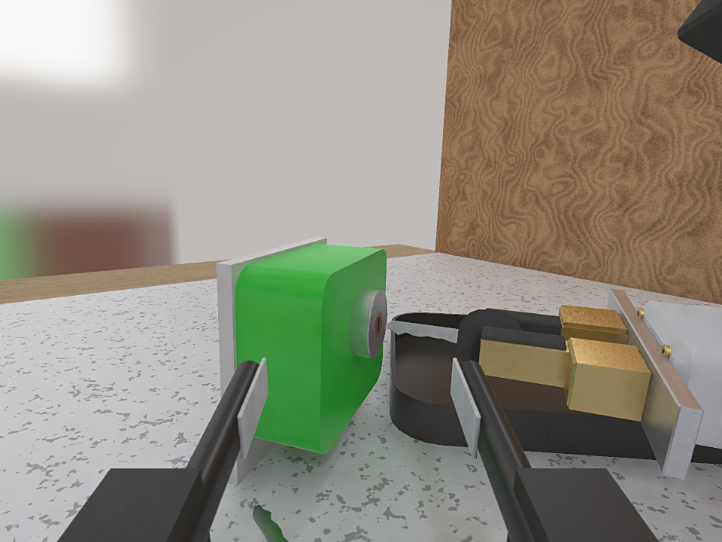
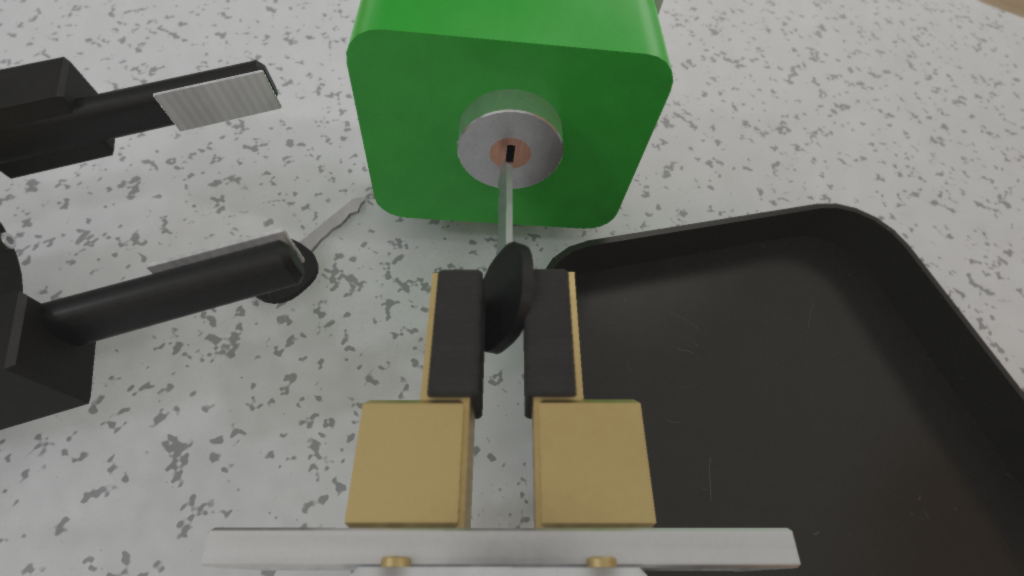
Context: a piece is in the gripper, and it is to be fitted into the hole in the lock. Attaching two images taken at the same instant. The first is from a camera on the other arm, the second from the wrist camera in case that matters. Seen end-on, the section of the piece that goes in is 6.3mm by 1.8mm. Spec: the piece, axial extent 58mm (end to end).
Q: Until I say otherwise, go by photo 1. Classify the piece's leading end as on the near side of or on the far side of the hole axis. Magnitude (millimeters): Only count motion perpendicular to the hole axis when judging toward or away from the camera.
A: near side, 1.4 mm
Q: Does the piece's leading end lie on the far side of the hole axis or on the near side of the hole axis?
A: near side
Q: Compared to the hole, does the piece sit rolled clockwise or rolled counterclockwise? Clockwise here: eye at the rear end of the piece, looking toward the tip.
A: clockwise
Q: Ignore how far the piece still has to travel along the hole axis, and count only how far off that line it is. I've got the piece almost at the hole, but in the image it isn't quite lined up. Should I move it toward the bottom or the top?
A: top
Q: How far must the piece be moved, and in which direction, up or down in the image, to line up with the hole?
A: 0.7 mm up
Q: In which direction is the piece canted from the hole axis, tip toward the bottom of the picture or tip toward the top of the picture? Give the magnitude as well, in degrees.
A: 0 deg
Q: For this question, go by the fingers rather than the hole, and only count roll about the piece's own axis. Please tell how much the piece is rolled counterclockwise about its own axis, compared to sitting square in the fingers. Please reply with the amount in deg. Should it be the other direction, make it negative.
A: -27
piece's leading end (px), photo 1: (385, 326)
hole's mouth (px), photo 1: (378, 324)
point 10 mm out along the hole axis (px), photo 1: (399, 327)
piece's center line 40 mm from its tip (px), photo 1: (476, 339)
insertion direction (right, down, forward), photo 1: [-0.95, -0.09, 0.31]
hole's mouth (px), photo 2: (510, 153)
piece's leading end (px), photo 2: (504, 163)
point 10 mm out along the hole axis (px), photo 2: (510, 179)
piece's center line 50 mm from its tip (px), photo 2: (502, 316)
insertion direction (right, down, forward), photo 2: [0.00, -0.86, 0.51]
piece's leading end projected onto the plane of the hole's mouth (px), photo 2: (504, 153)
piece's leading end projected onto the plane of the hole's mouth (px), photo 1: (377, 325)
